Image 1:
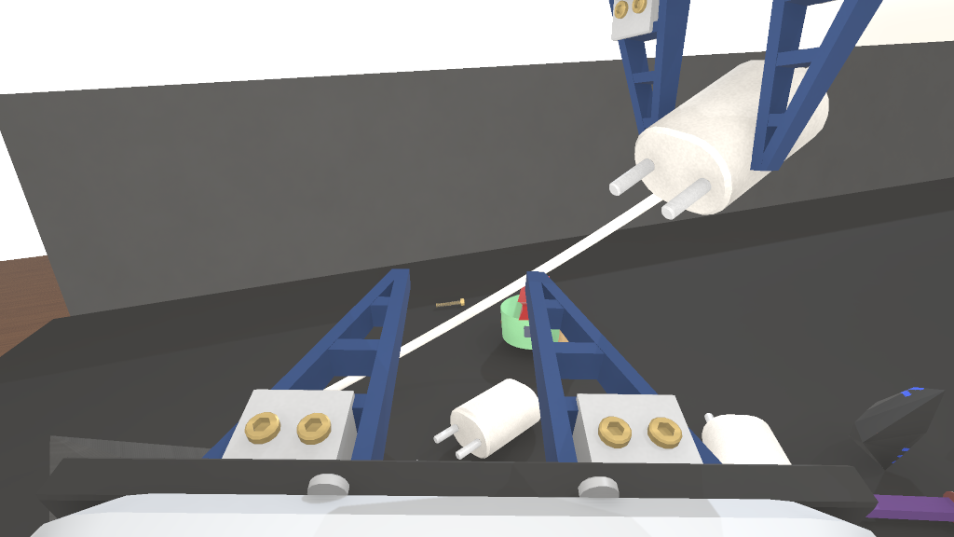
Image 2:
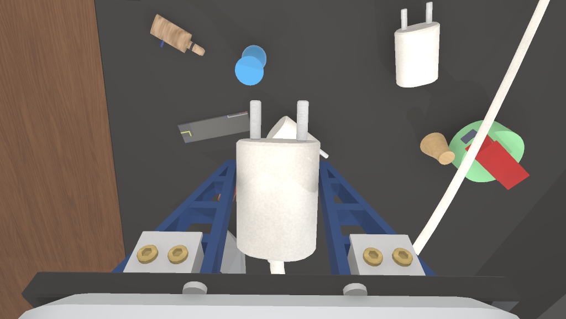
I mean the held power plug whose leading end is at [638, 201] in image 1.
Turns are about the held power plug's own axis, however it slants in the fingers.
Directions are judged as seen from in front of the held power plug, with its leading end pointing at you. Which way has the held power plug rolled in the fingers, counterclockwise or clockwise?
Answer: clockwise
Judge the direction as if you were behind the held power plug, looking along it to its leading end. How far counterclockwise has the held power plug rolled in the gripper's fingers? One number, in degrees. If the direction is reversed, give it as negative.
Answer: 15
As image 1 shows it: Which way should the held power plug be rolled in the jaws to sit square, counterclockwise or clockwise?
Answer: counterclockwise
